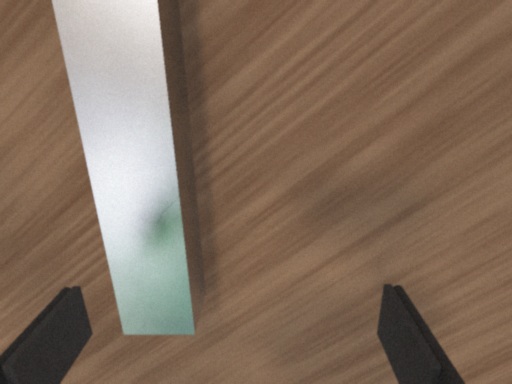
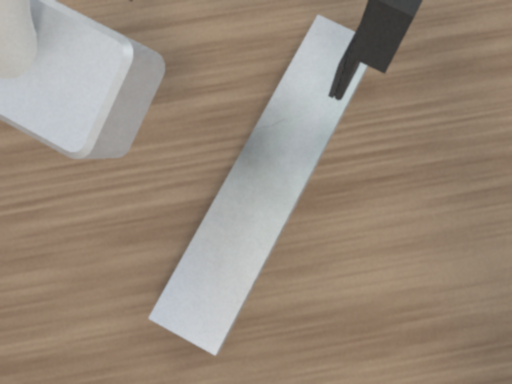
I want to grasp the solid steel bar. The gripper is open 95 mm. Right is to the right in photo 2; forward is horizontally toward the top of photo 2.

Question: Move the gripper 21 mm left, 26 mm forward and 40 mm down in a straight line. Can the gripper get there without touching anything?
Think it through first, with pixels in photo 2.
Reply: Path of the gripper's tip: [238, 30] to [200, 24]
Height above the table: 60 mm to 19 mm
After 40 mm, a finger hits the solid steel bar at [306, 52].
Answer: No.
